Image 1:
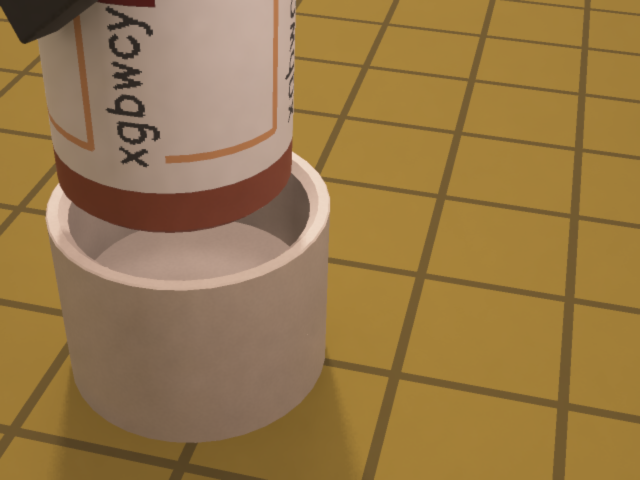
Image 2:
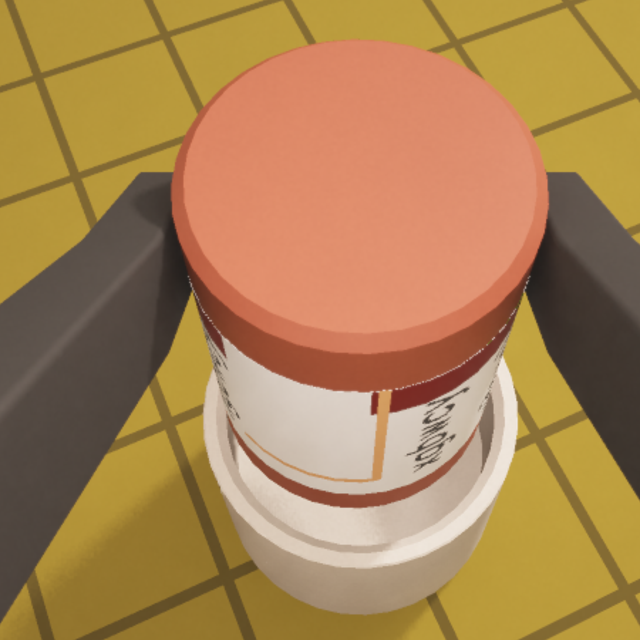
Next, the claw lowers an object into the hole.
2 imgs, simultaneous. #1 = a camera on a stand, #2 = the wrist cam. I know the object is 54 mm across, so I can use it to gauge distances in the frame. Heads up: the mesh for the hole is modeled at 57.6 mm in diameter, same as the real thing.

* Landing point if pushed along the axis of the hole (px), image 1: (178, 198)
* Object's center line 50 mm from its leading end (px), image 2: (357, 263)
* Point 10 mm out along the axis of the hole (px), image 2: (360, 388)
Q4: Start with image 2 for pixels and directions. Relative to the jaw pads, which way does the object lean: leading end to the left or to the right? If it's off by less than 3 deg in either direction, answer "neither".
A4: neither
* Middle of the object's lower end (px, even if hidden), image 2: (354, 381)
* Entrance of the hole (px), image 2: (360, 406)
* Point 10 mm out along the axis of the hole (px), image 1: (187, 164)
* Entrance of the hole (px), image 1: (189, 199)
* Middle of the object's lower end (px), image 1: (176, 170)
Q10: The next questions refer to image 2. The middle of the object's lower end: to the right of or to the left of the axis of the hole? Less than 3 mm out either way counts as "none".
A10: none
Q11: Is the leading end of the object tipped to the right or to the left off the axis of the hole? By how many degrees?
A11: Left, 1 deg
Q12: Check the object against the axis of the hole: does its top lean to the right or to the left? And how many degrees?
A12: Right, 1 deg
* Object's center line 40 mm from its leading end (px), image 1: (167, 9)
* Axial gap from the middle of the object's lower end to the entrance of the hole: 7.8 mm
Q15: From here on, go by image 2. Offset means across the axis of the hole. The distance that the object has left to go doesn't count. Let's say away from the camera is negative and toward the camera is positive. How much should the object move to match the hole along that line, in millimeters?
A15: +2.4 mm
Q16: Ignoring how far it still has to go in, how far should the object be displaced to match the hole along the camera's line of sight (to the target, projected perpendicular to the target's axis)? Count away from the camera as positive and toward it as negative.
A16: -2.4 mm
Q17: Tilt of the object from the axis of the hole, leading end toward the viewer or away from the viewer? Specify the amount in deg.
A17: 0 deg
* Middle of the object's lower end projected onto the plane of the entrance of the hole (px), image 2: (354, 396)
